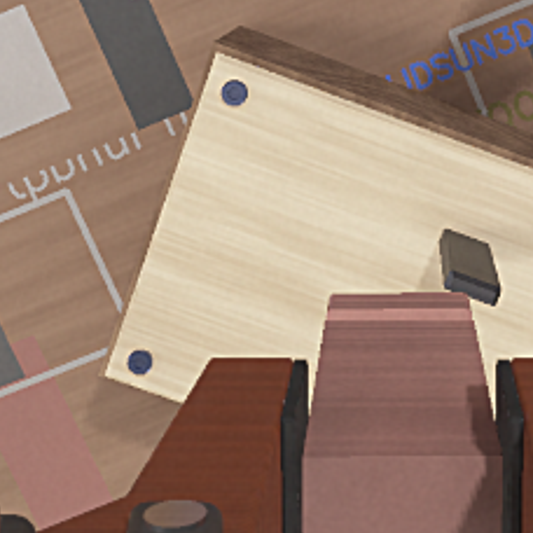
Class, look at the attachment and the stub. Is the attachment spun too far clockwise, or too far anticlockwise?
anticlockwise
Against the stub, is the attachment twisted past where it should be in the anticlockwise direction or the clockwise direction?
anticlockwise
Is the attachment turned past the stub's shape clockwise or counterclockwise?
counterclockwise
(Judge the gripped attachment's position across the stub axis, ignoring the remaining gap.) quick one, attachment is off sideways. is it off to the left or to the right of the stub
to the left
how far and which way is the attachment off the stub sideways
12 mm left
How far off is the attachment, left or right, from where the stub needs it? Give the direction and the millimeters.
12 mm left
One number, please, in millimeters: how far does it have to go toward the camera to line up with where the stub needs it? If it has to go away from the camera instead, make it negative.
-2 mm
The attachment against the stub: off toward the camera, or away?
toward the camera
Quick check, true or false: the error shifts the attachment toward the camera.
True
